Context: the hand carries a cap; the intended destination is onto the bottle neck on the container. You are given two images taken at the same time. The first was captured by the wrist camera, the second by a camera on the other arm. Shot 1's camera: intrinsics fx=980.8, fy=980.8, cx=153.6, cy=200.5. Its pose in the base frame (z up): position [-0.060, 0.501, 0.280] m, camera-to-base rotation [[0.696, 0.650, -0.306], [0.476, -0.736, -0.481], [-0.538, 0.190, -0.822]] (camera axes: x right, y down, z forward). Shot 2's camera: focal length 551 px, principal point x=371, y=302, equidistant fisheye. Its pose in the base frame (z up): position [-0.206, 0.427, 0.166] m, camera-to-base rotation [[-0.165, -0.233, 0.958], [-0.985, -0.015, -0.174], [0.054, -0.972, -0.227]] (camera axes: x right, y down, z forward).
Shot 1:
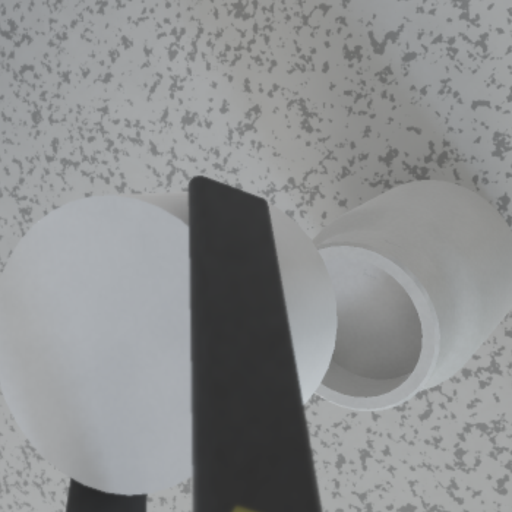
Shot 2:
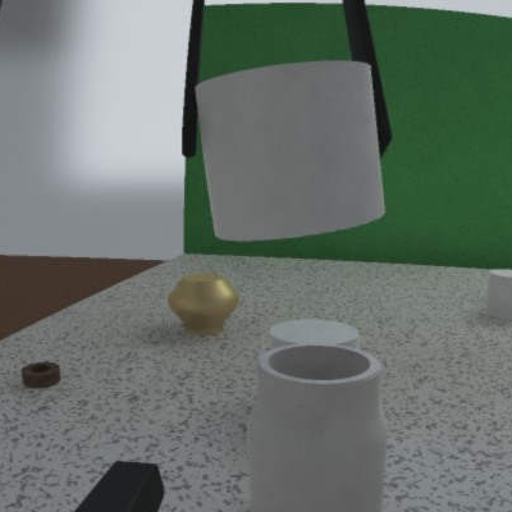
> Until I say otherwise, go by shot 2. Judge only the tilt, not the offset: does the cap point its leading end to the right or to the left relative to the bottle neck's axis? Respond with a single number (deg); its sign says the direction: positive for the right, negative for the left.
+9
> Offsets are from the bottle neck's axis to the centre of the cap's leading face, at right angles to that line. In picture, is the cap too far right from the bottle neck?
No
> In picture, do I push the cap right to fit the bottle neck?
Yes
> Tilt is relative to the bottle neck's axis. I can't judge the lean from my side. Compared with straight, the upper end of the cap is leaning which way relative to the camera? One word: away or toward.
toward
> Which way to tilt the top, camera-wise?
Away from the camera.
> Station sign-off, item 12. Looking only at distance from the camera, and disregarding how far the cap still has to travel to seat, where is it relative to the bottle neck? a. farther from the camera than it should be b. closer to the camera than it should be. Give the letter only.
b
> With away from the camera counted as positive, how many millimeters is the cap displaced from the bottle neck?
-13.5 mm
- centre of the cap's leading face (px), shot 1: x=220, y=311
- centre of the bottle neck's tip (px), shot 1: x=351, y=328
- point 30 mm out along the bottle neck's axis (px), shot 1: x=279, y=385
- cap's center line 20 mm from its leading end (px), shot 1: x=156, y=330
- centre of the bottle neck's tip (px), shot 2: x=319, y=361
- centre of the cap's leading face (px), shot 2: x=299, y=222
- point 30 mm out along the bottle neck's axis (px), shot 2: x=323, y=244
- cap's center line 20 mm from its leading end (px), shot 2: x=288, y=130
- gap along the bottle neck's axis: 36.4 mm
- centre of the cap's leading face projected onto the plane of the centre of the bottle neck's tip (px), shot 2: x=296, y=380
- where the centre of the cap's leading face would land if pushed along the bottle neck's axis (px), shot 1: x=316, y=255
